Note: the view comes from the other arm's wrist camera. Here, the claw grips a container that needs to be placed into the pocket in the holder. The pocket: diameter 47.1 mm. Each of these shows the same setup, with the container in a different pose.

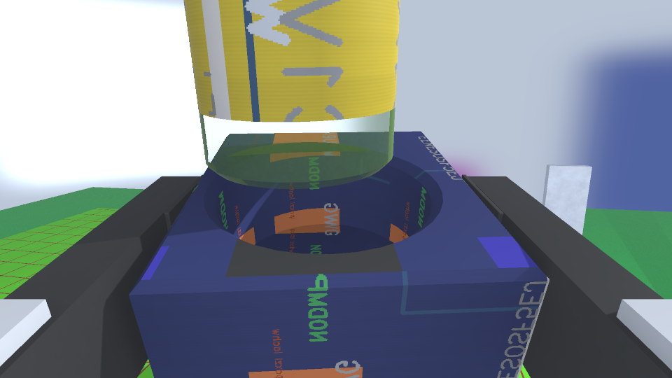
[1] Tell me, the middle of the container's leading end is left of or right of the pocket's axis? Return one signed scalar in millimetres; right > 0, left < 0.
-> -5
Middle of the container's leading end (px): [301, 160]

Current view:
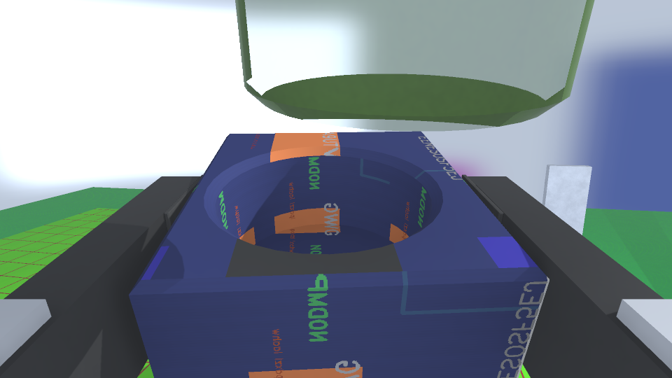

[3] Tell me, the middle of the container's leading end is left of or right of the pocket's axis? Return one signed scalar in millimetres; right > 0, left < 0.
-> 12
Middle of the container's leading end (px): [397, 93]

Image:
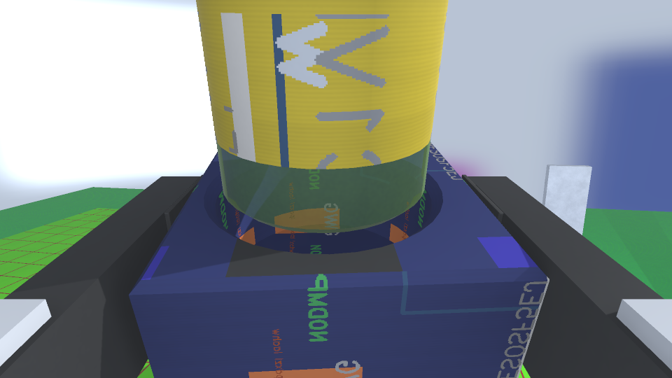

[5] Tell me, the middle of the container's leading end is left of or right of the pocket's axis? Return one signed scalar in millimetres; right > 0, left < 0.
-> 0
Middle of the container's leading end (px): [324, 184]

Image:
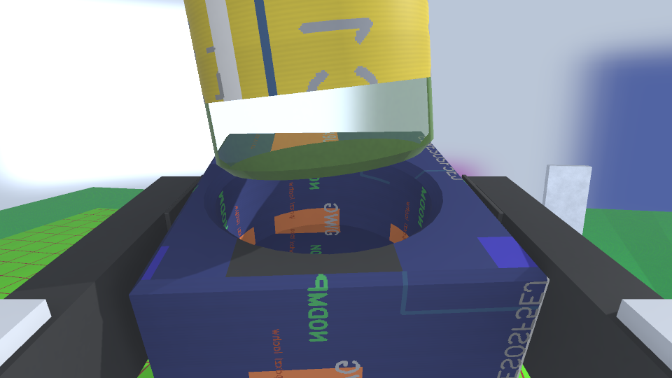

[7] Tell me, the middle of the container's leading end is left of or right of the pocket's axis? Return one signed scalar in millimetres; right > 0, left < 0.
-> 0
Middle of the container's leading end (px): [325, 155]

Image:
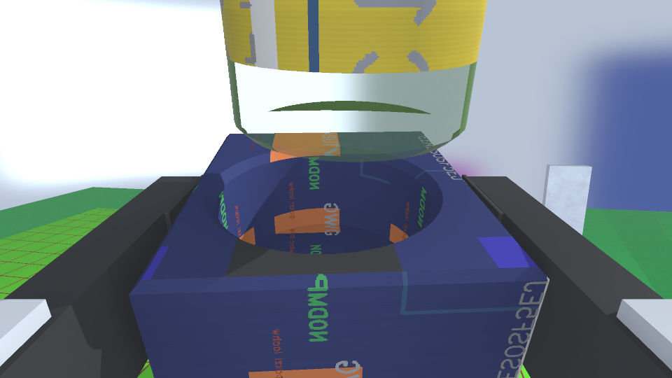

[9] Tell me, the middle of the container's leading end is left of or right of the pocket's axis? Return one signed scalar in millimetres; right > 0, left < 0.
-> 5
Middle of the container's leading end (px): [349, 124]

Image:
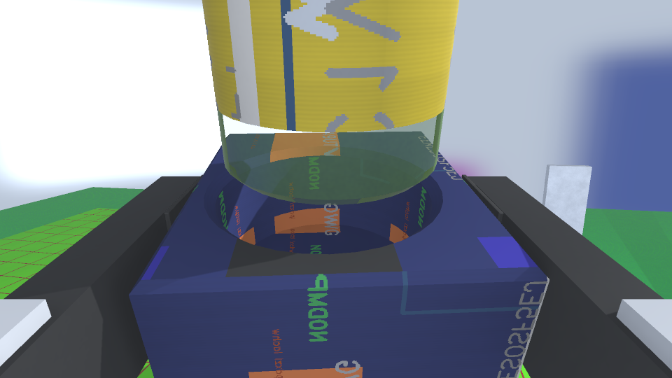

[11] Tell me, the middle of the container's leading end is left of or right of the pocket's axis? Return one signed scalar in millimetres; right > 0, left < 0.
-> 1
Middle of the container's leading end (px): [330, 160]

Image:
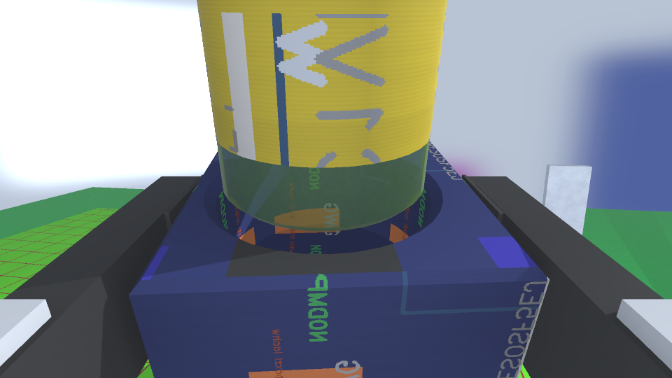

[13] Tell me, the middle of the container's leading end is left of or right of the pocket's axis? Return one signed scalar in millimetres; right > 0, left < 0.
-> 0
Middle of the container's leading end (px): [323, 183]

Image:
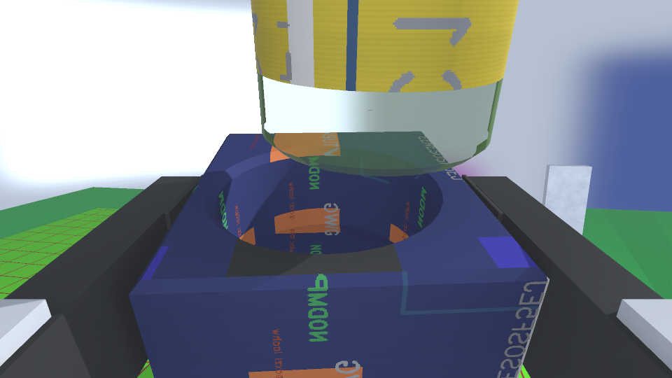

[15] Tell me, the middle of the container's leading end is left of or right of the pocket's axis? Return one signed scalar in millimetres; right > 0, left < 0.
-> 10
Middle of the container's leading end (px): [372, 135]
